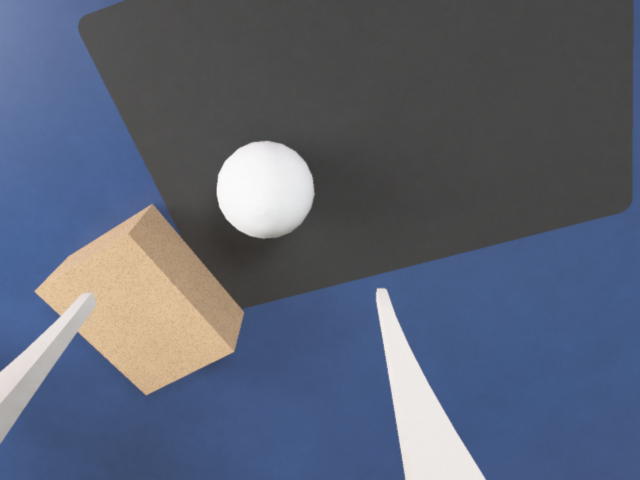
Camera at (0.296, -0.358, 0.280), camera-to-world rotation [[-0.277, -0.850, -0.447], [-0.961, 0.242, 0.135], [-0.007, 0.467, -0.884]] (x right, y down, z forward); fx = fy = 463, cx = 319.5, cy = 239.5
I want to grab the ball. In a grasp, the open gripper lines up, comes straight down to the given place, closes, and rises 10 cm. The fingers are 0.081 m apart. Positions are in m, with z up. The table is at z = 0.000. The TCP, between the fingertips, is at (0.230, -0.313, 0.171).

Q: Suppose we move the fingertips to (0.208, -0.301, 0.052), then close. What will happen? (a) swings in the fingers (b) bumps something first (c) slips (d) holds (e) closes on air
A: c

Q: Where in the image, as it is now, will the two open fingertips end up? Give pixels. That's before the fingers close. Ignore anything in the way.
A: (191, 207) and (341, 204)
